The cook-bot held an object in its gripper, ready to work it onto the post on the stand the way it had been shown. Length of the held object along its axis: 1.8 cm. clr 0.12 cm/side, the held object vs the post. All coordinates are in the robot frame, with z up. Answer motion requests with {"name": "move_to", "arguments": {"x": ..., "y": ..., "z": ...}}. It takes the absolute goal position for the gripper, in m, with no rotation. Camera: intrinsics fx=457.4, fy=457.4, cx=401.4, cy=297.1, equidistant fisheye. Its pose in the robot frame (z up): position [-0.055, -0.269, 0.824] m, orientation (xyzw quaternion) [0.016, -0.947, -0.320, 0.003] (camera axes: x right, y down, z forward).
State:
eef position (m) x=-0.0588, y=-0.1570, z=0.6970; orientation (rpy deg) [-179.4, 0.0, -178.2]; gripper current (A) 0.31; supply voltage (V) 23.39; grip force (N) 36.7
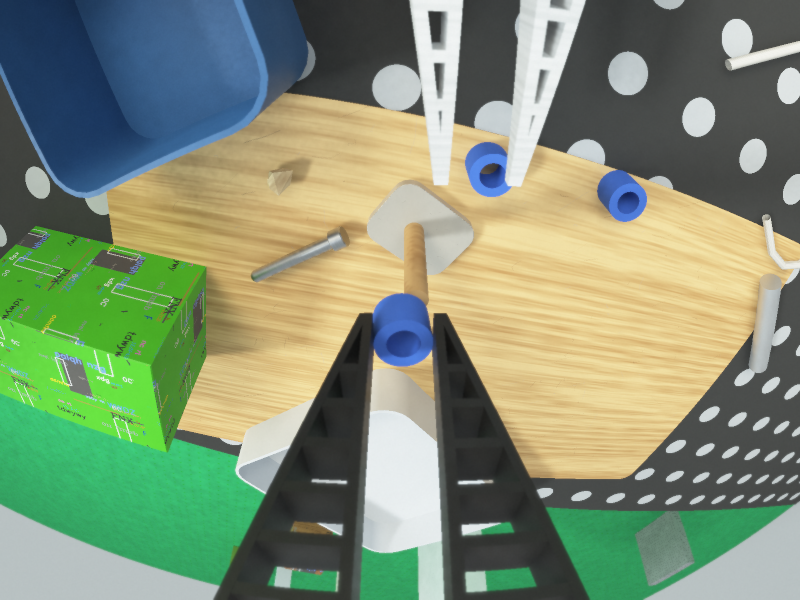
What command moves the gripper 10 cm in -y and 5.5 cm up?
{"name": "move_to", "arguments": {"x": -0.0588, "y": -0.2570, "z": 0.7520}}
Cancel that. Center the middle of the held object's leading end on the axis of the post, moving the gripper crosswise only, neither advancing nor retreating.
{"name": "move_to", "arguments": {"x": -0.0652, "y": -0.1578, "z": 0.6970}}
